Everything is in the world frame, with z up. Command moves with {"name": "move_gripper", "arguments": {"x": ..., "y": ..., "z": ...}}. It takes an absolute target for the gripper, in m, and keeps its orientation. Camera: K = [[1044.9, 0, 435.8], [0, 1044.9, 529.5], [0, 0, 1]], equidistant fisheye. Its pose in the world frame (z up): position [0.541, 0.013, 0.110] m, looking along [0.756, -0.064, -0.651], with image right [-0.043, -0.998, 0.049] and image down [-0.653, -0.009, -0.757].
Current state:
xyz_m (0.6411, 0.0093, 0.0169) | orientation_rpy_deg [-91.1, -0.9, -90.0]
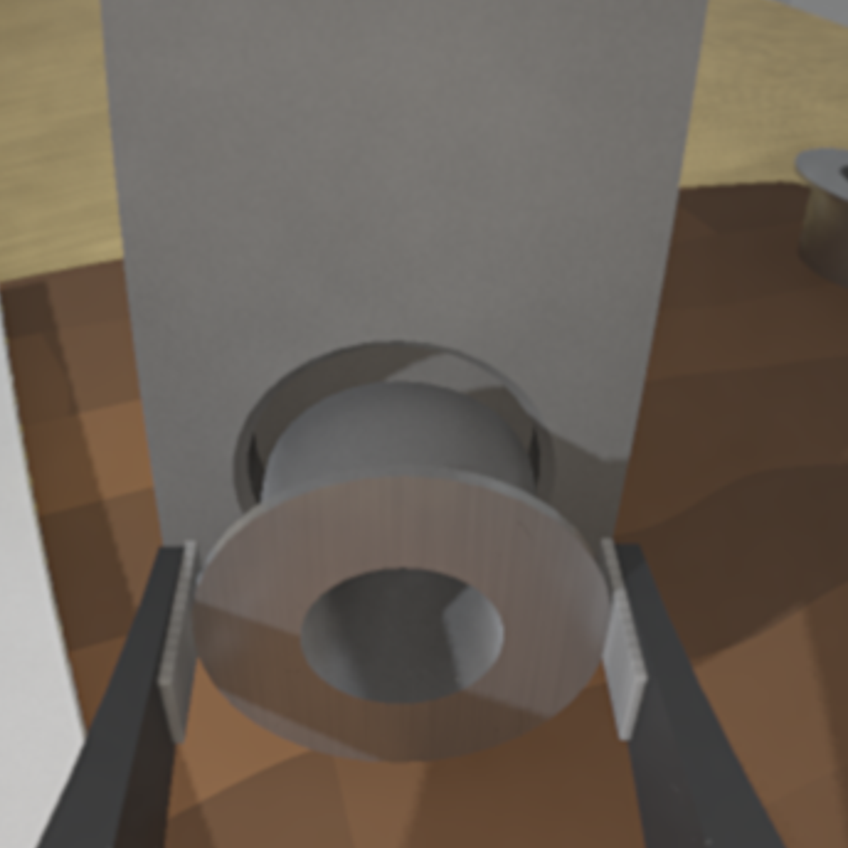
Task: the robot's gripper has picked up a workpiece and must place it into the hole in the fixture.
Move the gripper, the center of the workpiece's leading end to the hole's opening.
{"name": "move_gripper", "arguments": {"x": 0.6426, "y": 0.0100, "z": 0.0180}}
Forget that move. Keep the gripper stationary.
{"name": "move_gripper", "arguments": {"x": 0.6411, "y": 0.0093, "z": 0.0169}}
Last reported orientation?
[-91.1, -0.9, -90.0]
